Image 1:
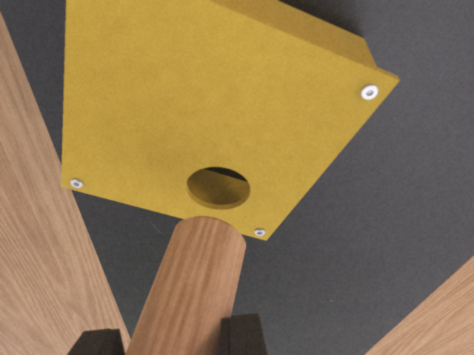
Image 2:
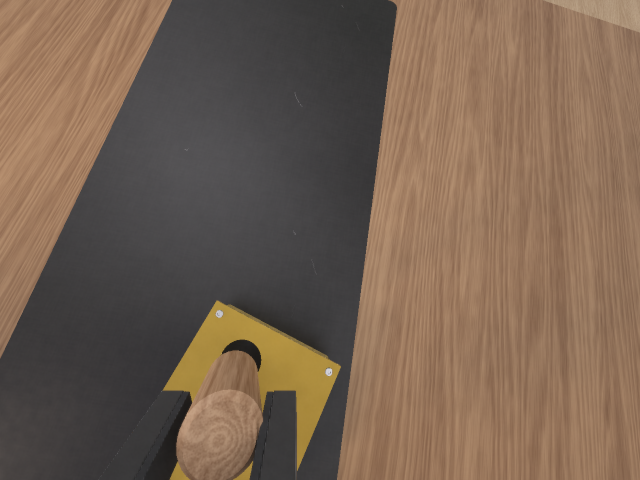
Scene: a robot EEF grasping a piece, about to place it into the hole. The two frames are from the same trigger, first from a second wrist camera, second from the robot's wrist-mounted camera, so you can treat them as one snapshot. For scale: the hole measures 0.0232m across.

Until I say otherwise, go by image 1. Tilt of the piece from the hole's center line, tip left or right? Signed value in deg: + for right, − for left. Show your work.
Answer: Tip at (211, 234)
30 mm back along its center line: (182, 329)
If it were straight, that would be at (200, 331)
The difference has a component of 17.8 px left
At about 3.86 px/mm, that's 17.8 / 3.86 = 4.6 mm
Its rear end leans asin(4.6 / 30) = 9° that way, so its tip points right
Final answer: 9

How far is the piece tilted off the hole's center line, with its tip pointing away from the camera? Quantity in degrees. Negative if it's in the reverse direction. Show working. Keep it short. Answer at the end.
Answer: Tip at (211, 234)
30 mm back along its center line: (182, 329)
If it were straight, that would be at (200, 331)
The difference has a component of 1.1 px farther from the camera
At about 1.4 px/mm, that's 1.1 / 1.4 = 0.8 mm
Its rear end leans asin(0.8 / 30) = 2° that way, so its tip points closer to the camera
Final answer: -2

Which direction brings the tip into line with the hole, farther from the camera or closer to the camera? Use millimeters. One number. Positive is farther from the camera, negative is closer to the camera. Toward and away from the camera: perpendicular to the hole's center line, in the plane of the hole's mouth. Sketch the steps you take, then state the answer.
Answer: Image 1: tip at (211, 234), hole at (218, 189)
Image 2: tip at (232, 375), hole at (240, 361)
Let g be the gap along the axis, d the offset away from image 1's camera, and s the offset to the right in image 1
s ≈ -0.5 mm
In image 1 it looks 14.3 mm out along the axis: 0.75 g + 0.66 d = 14.3
In image 2 it looks 6.3 mm out along the axis: 0.3 g - 0.89 d + 0.34 s = 6.3
Solving: g = 19.6 mm, d = -0.6 mm
Final answer: 0.6
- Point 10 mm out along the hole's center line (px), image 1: (215, 211)
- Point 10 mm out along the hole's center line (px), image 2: (236, 367)
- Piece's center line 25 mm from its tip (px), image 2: (228, 398)
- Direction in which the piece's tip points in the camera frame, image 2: [-0.26, 0.22, 0.94]
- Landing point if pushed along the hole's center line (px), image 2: (240, 363)
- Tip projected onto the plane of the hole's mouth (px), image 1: (216, 188)
